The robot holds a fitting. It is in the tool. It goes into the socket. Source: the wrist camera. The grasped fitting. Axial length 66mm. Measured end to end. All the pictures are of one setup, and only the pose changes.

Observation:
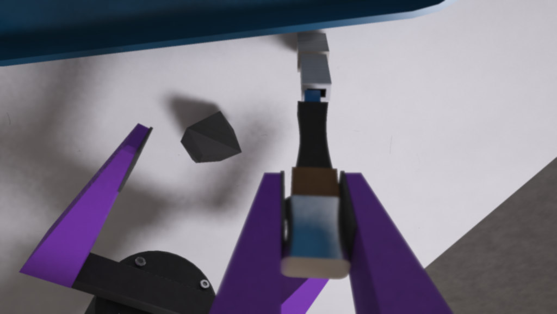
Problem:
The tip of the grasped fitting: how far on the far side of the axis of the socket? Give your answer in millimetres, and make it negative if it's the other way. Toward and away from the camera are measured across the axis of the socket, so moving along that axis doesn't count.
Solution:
-0.7

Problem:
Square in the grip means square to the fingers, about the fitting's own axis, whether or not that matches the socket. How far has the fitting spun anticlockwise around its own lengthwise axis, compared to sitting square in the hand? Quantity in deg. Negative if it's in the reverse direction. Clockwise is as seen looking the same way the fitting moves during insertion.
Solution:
0

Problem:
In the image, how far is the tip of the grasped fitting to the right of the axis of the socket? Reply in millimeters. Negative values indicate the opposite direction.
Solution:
-1.4
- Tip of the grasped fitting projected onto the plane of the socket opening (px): (312, 91)
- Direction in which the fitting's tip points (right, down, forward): [0.06, -0.69, 0.72]

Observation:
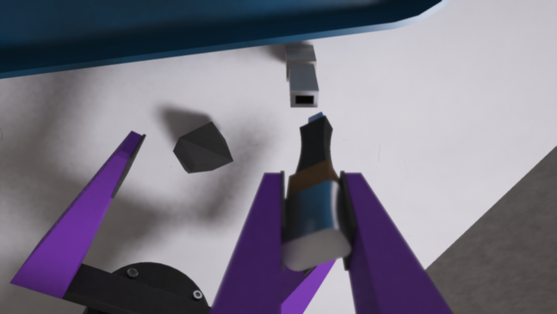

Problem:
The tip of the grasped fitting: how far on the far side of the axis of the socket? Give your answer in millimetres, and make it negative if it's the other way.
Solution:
5.9

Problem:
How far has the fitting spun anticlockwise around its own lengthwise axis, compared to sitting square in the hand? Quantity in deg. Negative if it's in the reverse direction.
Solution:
30

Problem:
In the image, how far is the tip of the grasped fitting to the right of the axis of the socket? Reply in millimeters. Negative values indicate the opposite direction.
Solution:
3.3
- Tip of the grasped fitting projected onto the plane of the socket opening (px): (315, 112)
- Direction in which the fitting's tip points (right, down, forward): [0.10, -0.51, 0.86]

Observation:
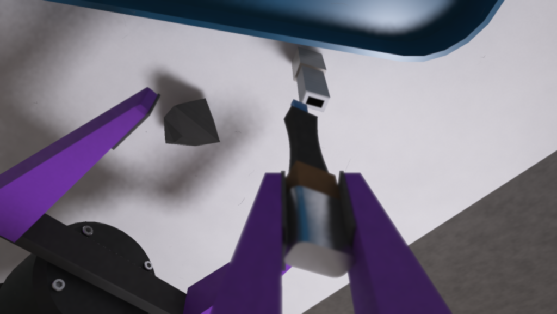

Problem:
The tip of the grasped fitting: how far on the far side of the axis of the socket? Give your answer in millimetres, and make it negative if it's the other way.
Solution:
-6.2

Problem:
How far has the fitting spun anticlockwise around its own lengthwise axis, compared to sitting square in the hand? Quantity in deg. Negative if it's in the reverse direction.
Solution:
-26

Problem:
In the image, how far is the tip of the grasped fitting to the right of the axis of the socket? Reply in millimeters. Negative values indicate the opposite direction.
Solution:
-6.1
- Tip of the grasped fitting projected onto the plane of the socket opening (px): (297, 90)
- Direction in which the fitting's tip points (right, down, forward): [-0.02, -0.61, 0.80]

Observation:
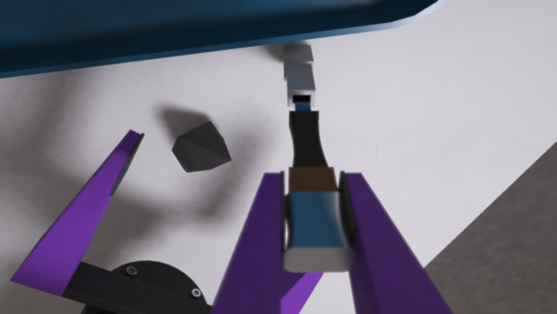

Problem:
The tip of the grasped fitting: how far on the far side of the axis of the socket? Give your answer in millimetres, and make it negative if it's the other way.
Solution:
0.0

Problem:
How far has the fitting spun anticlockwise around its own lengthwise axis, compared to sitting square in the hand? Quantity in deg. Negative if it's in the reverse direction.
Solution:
0

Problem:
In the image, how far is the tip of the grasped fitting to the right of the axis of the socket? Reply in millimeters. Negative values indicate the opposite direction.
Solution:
0.0
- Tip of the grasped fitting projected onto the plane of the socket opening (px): (301, 99)
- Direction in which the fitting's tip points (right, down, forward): [0.00, -0.60, 0.80]

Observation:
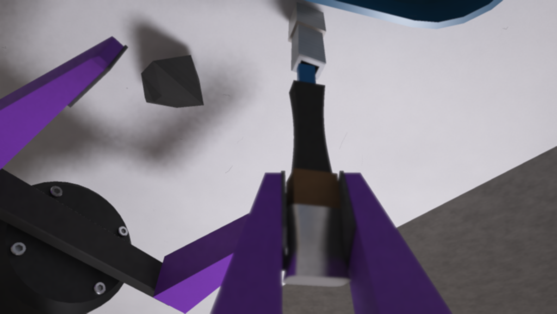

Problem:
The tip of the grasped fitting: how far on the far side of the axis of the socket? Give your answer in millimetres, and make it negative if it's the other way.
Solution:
-3.6

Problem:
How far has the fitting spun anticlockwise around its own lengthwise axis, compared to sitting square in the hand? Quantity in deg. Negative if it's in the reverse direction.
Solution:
-13

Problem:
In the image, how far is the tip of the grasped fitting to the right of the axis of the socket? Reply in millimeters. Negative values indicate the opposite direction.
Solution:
-0.9
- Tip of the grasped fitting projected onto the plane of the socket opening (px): (305, 57)
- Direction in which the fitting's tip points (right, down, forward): [0.00, -0.85, 0.52]
